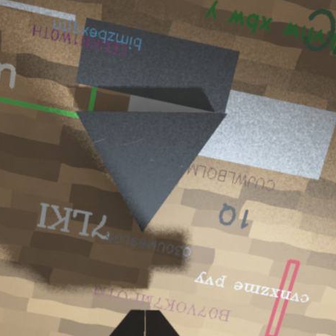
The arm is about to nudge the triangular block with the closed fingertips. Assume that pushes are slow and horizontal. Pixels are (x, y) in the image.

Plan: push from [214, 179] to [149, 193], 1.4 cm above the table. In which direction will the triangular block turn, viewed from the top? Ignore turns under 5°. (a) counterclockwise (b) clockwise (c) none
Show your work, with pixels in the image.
In the image, it goes mostly left.
The center of mass is at [148, 150].
The push's line passes below the center of mass.
Pushing left, below the center of mass, turns it clockwise.
Answer: b
